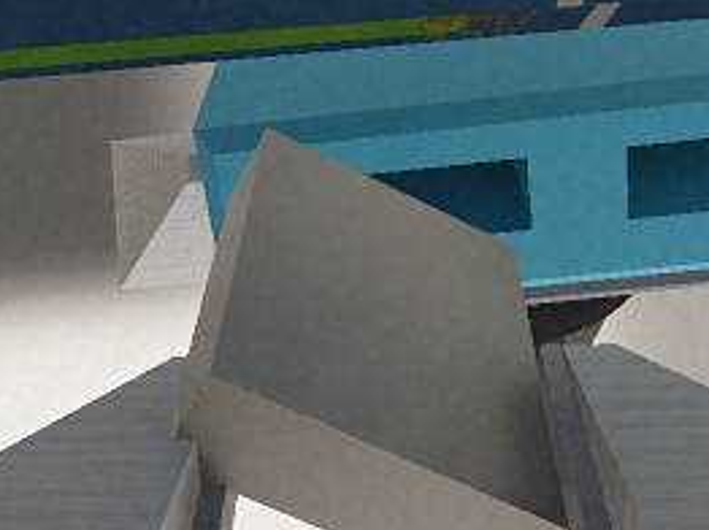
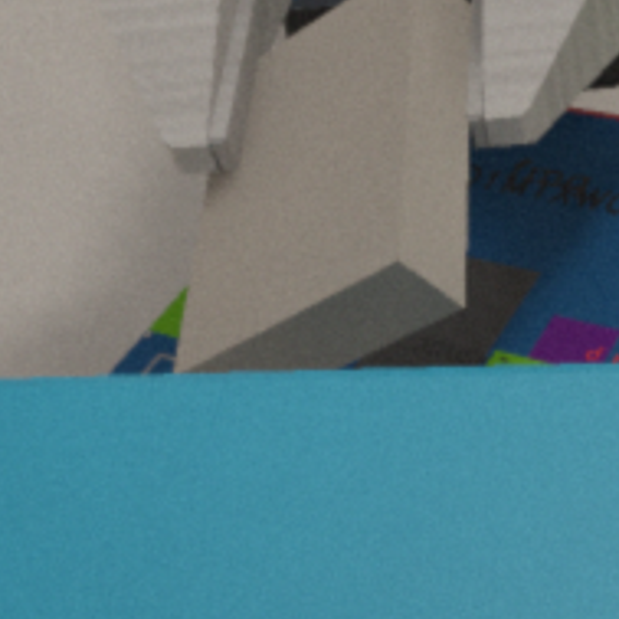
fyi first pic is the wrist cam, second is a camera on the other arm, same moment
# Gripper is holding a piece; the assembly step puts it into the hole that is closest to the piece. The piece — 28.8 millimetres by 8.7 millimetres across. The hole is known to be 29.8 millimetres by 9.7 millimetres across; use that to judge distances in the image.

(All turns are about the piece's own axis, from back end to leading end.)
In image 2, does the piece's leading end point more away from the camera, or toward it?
Toward

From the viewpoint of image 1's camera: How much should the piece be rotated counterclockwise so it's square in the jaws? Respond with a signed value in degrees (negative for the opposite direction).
30

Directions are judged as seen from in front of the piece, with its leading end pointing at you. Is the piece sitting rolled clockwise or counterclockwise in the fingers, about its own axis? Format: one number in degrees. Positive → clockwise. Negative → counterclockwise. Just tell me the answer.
-30
